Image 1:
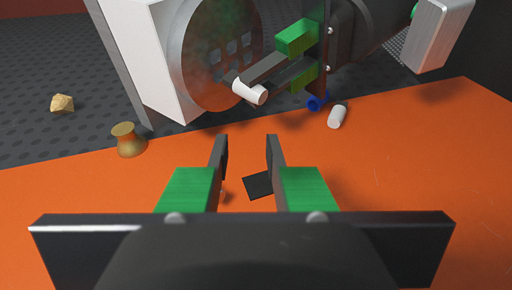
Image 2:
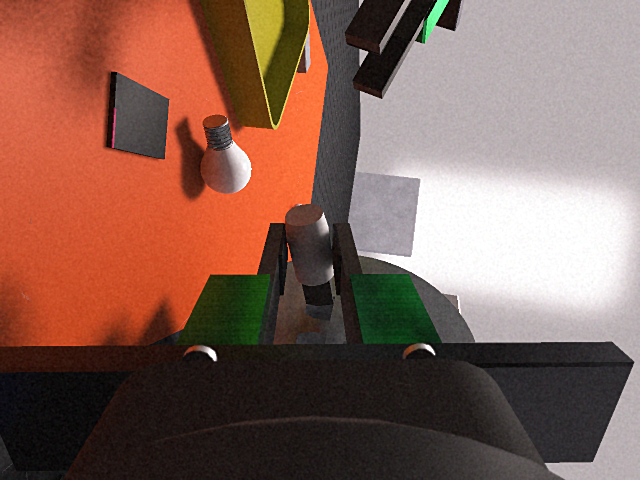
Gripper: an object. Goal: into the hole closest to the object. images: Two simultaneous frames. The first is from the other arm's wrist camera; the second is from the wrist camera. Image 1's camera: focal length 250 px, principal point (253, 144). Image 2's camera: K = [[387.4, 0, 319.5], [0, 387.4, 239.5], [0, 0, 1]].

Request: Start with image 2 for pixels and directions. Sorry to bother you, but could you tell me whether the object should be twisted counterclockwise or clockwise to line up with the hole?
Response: Clockwise
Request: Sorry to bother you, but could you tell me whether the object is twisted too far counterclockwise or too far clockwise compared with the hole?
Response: Counterclockwise
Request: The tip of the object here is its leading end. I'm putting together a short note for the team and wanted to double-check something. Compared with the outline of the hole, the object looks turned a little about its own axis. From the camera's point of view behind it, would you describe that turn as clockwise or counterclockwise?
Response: Counterclockwise
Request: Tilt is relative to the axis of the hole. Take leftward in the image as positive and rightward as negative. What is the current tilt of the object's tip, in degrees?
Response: -9°
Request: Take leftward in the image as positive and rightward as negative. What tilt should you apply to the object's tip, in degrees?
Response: 9°
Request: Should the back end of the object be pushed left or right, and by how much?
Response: Right, 9°
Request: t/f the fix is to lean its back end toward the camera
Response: true
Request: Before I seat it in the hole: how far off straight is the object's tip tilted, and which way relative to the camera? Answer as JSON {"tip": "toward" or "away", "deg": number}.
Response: {"tip": "toward", "deg": 2}
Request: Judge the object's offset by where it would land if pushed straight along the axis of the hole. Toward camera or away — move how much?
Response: 1.4 mm away from the camera.
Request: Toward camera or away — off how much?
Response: 1.4 mm toward the camera.
